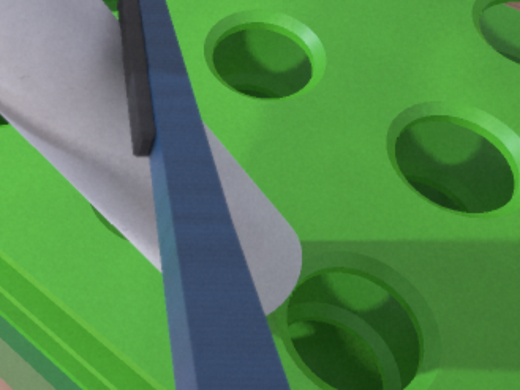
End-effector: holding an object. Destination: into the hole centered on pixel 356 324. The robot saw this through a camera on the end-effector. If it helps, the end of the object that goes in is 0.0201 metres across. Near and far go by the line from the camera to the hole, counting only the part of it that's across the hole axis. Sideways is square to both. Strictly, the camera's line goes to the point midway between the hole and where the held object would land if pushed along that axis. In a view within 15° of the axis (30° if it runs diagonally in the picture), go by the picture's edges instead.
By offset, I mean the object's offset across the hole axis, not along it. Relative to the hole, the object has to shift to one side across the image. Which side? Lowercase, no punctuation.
right
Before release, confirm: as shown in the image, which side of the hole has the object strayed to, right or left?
Left
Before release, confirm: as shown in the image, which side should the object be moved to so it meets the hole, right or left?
Right
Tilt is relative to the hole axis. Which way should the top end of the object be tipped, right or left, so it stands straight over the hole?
It should be tipped right.
